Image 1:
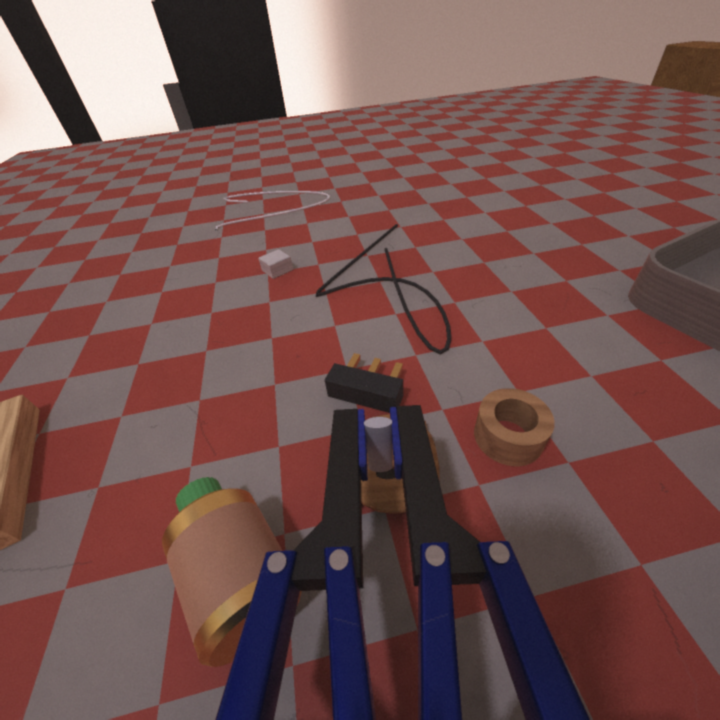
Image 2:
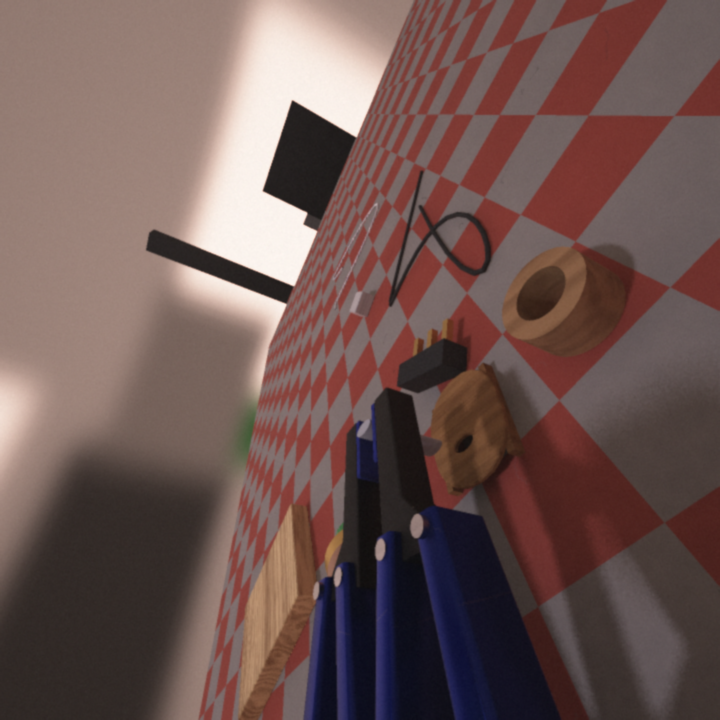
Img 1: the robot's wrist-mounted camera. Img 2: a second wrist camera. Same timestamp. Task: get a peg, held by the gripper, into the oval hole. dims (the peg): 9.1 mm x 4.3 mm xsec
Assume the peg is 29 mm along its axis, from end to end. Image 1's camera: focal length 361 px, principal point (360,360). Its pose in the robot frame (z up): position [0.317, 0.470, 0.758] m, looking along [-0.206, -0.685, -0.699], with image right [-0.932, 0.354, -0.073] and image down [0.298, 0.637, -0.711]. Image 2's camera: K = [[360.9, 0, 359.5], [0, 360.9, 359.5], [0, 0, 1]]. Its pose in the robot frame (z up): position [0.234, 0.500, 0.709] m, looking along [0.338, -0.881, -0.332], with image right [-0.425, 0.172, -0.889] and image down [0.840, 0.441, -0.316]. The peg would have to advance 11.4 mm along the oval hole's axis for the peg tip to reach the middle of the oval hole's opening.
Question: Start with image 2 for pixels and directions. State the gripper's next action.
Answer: Shift the peg 4.7 mm up in the image. Then push it straight in.
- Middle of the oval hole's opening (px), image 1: (388,472)
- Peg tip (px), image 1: (380,466)
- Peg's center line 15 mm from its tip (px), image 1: (379,445)
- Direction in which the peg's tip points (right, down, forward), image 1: [0.07, 0.71, 0.70]
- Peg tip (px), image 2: (434,448)
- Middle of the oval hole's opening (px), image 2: (462,443)
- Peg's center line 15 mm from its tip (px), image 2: (398,438)
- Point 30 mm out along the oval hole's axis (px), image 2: (393,422)
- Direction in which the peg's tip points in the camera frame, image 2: [0.89, 0.32, 0.33]
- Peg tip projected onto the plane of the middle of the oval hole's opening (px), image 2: (459,455)
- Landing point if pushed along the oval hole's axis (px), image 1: (381,481)
